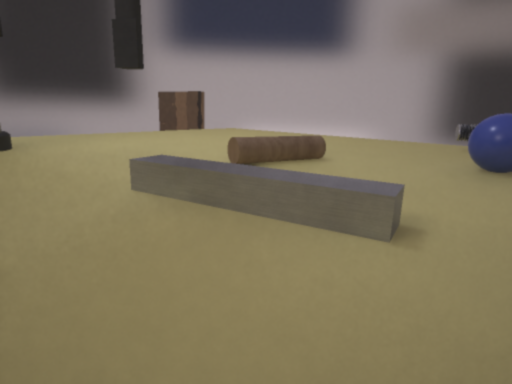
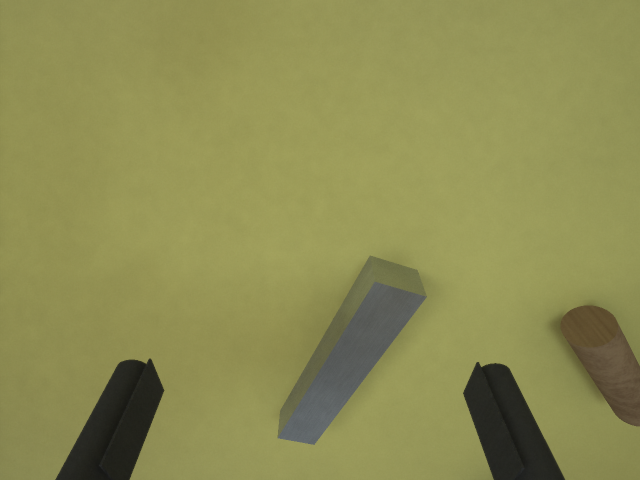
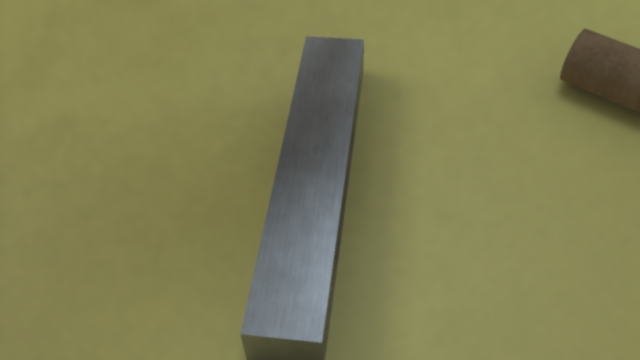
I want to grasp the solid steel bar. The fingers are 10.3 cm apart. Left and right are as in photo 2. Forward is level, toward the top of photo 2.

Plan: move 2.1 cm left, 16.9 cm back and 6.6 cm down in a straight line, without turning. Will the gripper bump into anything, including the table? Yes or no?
No
